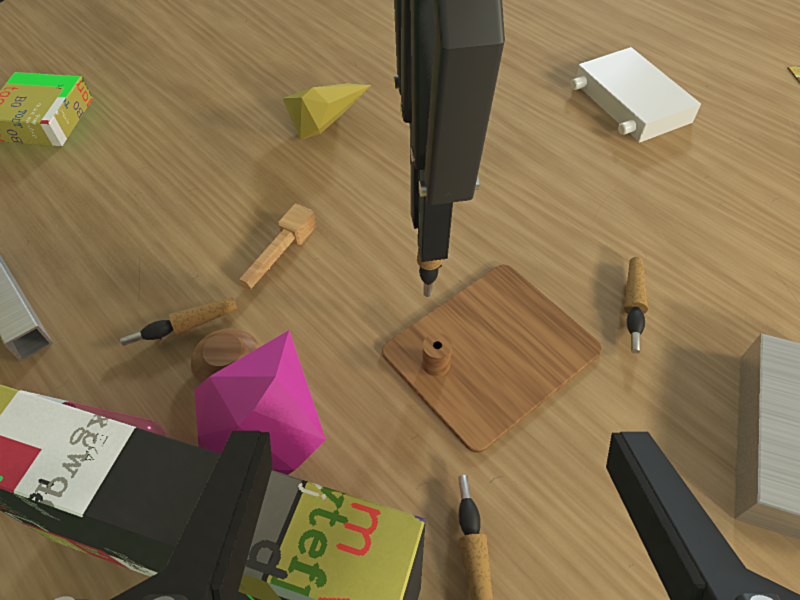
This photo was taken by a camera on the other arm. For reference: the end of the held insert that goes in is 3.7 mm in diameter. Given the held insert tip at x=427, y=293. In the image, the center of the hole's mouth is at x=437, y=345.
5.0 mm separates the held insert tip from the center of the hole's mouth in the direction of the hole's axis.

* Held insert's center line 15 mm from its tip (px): x=428, y=271
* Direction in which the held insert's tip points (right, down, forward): [0.00, 0.58, 0.81]
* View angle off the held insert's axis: 36°
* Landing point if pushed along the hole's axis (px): x=427, y=300
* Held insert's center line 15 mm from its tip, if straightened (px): x=428, y=271

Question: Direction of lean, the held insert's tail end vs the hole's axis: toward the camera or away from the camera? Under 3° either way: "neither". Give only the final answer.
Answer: neither

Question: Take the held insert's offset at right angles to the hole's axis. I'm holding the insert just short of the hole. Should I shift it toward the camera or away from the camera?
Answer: I should shift it toward the camera.

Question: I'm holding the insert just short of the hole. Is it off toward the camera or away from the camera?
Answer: It's off away from the camera.
